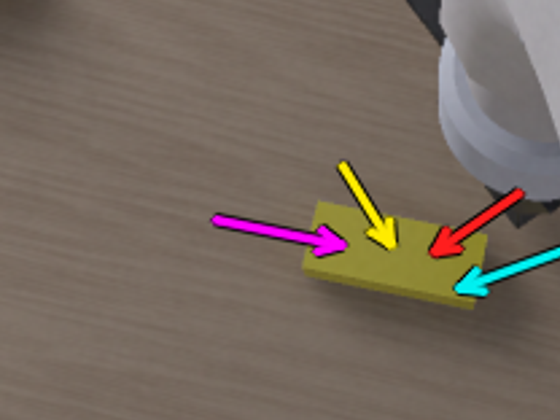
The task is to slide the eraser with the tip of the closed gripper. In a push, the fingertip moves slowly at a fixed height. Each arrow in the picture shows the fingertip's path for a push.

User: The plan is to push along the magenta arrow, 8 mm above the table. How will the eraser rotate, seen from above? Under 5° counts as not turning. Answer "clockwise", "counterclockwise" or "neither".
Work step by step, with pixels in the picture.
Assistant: The push goes from [216, 220] to [340, 245].
In the picture, it goes mostly right.
The center of mass is at [395, 255].
The push's line passes through the center of mass.
Pushing right, through the center of mass, slides it with almost no turn.
Answer: neither
